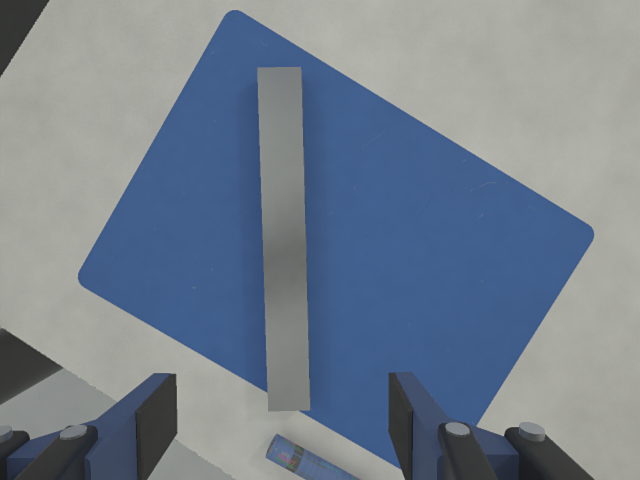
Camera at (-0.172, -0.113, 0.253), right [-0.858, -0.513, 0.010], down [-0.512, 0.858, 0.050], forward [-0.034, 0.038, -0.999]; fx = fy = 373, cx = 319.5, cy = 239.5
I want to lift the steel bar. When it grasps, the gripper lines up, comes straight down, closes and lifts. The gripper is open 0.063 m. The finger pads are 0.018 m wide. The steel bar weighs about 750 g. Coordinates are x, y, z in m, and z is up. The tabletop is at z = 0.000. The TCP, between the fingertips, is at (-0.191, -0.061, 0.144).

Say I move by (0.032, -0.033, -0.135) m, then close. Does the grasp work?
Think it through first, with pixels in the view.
Open fingertips: (236, 236) and (332, 236)
Their height above the table: 0.009 m
Way in: clear.
The fingers overlap it by 0.007 m from their tips.
Width at the pads: 0.027 m
Once gripped, the pads press on it head-on.
Weight: about 750 g
Center of mass: (285, 242), 0.004 m horizontally from the middle of where it's gripped
The pads can hold that.
Answer: Yes

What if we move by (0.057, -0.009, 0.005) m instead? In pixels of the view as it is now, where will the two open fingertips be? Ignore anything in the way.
(9, 284) and (236, 283)

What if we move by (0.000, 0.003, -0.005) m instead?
(177, 405) and (379, 403)
